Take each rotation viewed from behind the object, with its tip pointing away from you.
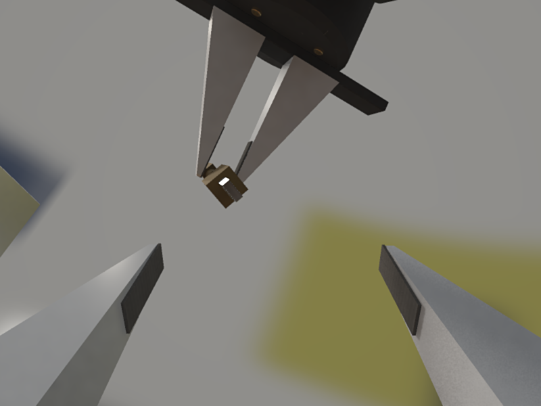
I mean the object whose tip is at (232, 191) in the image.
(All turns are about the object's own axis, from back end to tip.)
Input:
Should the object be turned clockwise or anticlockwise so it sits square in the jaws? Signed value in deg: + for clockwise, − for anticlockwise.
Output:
+25.2
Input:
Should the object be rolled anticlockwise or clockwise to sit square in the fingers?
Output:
Clockwise
